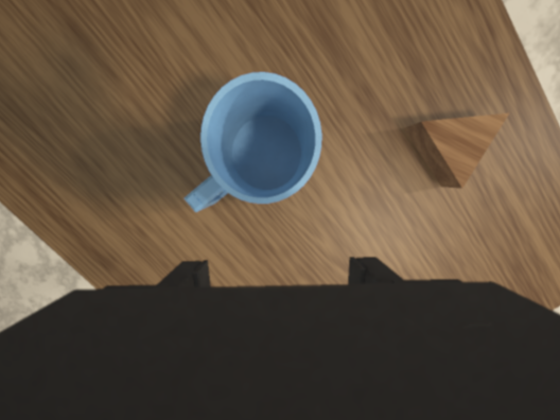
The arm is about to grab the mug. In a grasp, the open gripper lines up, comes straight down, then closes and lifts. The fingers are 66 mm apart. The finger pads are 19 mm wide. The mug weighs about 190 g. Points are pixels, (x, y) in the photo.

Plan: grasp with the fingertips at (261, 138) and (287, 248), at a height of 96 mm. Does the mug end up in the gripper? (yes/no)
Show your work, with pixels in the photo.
Way in: clear.
Between the pads: nothing. They close 4 mm short of it.
Answer: no
